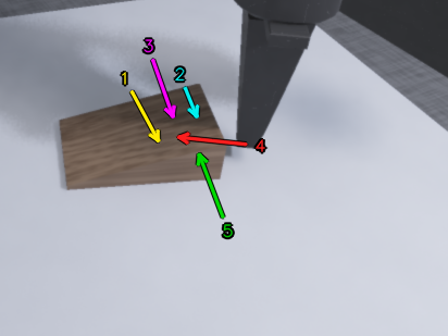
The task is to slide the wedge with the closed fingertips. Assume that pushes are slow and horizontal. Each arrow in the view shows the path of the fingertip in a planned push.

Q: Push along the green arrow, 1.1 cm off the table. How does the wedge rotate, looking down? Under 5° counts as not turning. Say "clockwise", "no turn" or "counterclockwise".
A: counterclockwise
